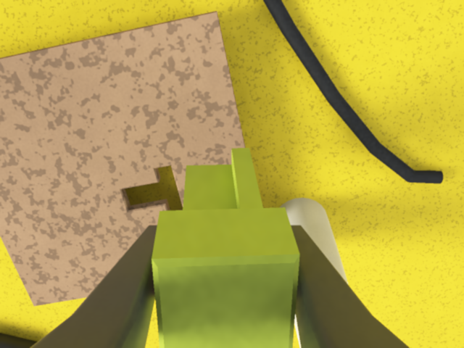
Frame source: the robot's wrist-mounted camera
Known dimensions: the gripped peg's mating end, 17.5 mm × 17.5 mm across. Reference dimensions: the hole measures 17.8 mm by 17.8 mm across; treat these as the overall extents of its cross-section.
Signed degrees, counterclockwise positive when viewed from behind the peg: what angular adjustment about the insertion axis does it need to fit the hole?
+12
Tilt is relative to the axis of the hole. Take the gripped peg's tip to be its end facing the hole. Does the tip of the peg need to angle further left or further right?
Further right
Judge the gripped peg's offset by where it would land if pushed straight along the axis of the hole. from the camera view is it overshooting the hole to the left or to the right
to the right
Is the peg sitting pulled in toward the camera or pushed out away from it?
Pulled in toward the camera, 18 mm.
